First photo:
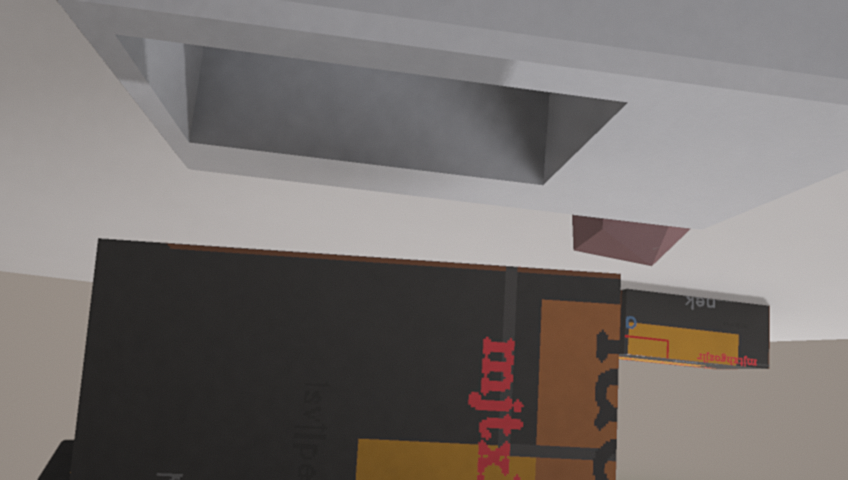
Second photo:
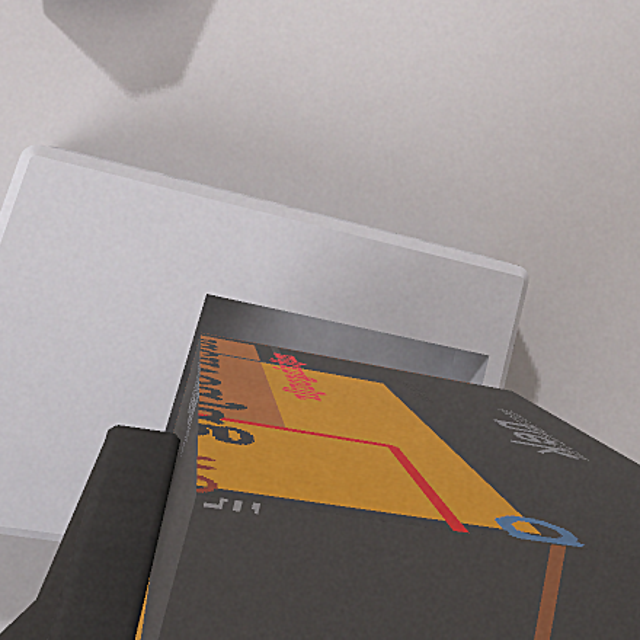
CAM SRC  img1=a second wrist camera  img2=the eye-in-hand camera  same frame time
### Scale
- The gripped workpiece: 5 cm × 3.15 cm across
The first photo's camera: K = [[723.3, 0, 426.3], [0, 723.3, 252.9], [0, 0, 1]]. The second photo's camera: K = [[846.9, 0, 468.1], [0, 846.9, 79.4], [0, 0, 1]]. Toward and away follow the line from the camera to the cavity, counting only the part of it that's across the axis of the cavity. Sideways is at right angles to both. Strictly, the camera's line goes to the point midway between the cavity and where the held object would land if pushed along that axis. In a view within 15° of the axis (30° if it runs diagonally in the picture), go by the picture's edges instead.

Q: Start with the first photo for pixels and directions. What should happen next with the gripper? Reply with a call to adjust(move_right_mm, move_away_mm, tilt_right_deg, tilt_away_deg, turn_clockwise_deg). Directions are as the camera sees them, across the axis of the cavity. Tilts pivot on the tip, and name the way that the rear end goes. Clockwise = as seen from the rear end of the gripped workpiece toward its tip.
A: adjust(-1.1, 1.7, -2, -3, 1)
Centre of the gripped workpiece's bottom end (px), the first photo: (366, 272)
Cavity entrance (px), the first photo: (373, 125)
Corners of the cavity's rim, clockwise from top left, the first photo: (114, 34), (628, 102), (543, 185), (188, 142)
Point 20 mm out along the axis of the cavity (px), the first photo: (356, 284)
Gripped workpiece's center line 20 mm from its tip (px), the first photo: (354, 446)
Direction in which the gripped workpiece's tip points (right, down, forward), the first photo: [0.06, -0.99, 0.13]
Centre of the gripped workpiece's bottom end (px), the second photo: (338, 470)
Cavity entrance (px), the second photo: (328, 424)
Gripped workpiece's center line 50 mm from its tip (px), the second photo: (417, 619)
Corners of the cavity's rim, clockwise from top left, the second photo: (206, 293), (489, 355), (443, 547), (143, 503)
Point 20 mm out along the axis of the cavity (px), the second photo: (350, 462)
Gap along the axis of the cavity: 19 mm
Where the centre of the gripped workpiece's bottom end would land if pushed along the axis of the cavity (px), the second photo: (319, 433)
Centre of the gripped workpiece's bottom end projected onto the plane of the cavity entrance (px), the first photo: (383, 122)
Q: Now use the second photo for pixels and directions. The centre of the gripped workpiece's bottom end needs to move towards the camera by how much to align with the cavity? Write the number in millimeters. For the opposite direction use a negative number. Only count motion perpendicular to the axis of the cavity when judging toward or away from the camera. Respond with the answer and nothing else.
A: 1
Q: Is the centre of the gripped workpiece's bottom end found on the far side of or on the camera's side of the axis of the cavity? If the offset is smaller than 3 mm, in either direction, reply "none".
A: none
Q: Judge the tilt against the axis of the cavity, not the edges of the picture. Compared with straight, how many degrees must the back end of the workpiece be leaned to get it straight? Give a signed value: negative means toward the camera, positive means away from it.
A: +3°
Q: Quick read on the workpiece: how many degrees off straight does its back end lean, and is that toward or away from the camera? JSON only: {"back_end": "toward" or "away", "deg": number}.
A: {"back_end": "toward", "deg": 3}
